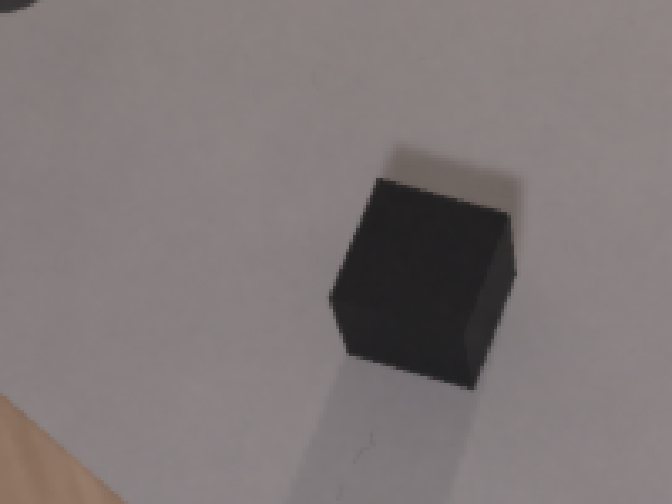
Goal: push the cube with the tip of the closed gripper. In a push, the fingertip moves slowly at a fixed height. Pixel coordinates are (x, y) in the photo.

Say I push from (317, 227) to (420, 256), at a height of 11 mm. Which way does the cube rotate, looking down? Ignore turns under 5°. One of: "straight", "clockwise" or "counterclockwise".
clockwise
